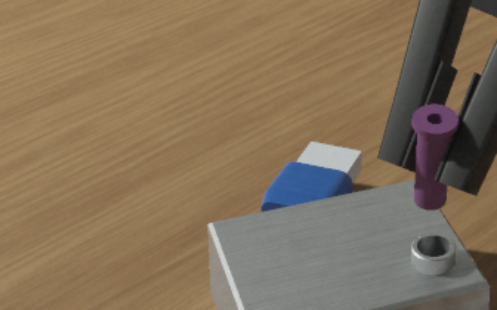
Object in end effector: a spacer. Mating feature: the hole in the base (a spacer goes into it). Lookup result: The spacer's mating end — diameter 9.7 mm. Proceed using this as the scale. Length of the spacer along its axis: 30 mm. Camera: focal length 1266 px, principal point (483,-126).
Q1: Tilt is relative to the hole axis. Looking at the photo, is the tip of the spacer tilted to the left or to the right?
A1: To the left.
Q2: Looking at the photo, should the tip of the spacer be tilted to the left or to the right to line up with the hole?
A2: To the right.
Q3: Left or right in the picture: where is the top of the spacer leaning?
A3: Right
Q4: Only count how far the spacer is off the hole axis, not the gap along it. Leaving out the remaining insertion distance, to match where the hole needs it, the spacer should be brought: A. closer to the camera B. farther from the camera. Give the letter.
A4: B
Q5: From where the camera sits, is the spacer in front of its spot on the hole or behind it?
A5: in front
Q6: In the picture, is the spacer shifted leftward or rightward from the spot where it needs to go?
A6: It's shifted leftward.
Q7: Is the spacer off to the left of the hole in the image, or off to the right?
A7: It's off to the left.
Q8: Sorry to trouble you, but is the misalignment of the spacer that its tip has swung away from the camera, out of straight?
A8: Yes
